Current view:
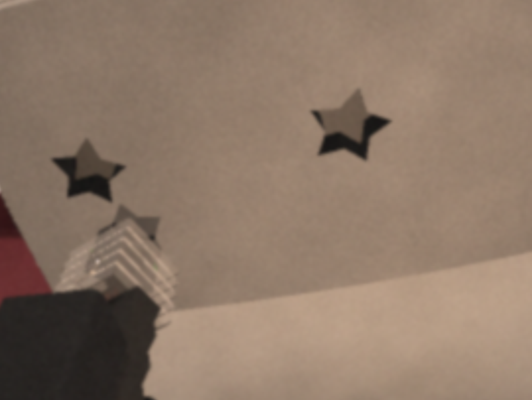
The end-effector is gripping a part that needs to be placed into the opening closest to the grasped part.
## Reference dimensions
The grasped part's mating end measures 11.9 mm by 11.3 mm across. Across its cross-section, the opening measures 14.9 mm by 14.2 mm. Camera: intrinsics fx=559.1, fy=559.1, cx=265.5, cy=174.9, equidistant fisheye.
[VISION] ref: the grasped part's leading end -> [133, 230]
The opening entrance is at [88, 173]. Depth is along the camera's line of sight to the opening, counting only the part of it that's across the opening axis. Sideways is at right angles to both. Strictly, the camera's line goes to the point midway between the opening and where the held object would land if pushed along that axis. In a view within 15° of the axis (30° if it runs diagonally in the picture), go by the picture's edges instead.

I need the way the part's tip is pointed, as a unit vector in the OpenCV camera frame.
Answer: [-0.01, -0.50, 0.86]
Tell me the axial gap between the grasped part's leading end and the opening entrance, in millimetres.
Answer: 9 mm
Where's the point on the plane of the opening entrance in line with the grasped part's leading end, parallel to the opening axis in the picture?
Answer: [141, 201]
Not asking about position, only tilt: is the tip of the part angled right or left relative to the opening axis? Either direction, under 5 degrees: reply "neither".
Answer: neither
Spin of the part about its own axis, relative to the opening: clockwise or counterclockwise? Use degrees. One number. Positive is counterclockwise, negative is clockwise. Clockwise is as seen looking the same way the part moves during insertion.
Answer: 22
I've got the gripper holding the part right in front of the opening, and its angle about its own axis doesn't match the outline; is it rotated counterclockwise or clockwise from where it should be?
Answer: It's rotated 22° counterclockwise from where it should be.
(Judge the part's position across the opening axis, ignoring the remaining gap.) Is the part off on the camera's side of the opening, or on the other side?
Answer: the other side
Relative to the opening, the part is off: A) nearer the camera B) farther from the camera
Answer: B
